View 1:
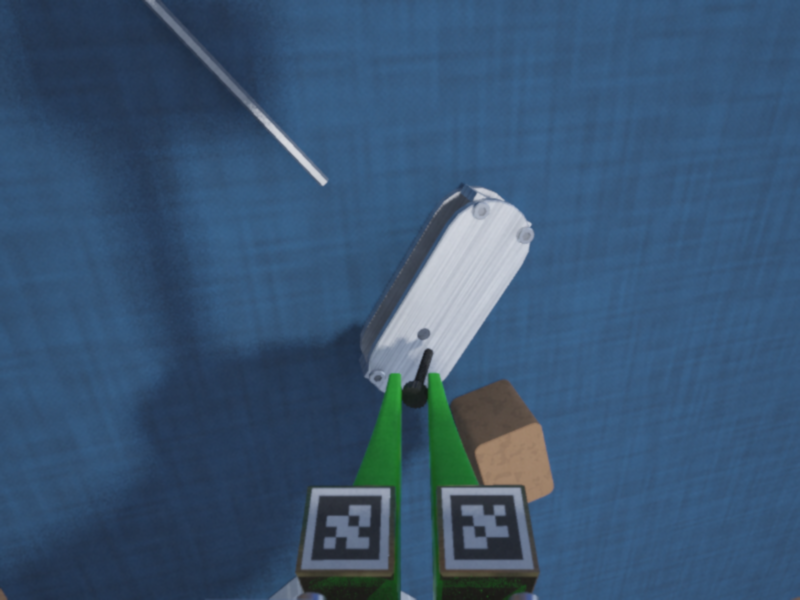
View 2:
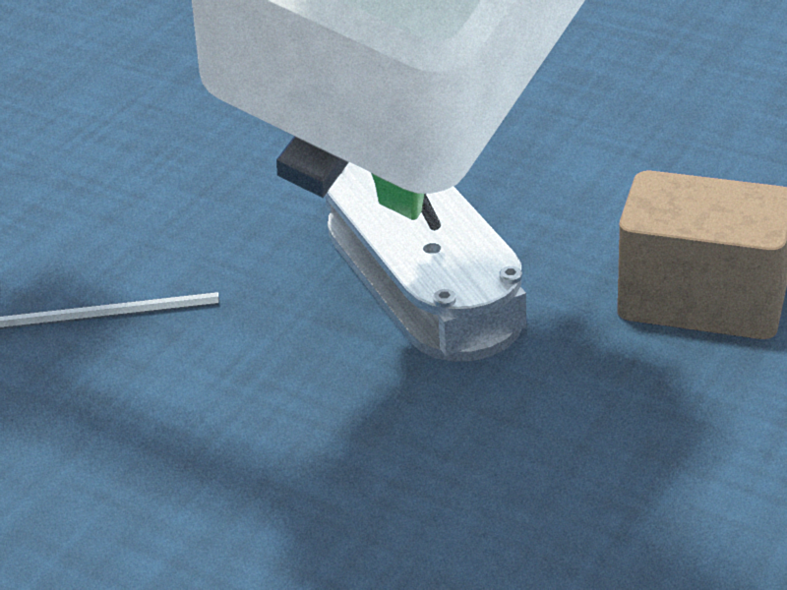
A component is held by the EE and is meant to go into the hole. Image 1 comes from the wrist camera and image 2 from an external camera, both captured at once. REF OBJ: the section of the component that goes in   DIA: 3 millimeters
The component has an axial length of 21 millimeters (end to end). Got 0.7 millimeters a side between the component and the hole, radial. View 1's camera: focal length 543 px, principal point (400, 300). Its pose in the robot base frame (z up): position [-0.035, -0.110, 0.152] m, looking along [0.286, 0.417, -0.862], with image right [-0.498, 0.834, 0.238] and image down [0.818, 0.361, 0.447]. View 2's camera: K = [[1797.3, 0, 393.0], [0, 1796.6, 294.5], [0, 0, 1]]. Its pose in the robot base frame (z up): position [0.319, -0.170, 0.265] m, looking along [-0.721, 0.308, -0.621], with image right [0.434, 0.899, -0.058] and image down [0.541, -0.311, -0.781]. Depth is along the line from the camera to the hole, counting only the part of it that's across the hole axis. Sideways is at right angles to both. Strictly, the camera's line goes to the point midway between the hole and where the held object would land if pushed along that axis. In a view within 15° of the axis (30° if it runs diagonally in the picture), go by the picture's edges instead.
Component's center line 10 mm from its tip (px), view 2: (424, 204)
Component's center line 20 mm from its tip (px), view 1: (414, 394)
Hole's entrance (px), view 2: (432, 248)
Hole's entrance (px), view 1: (423, 334)
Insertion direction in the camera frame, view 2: [0.06, 0.78, 0.62]
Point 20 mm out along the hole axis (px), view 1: (443, 370)
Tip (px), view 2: (435, 225)
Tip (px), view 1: (428, 351)
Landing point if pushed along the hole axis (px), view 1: (422, 339)

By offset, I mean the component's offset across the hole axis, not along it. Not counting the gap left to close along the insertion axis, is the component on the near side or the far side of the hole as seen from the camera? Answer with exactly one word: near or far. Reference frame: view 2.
near

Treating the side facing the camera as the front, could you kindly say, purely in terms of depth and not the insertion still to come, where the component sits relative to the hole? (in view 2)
In front of it

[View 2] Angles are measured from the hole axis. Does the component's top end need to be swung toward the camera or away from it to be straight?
The top end needs to be swung away from the camera.
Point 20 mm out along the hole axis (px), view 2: (428, 177)

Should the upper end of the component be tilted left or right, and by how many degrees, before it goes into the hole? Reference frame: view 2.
Right, 13 degrees
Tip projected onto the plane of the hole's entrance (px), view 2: (436, 251)
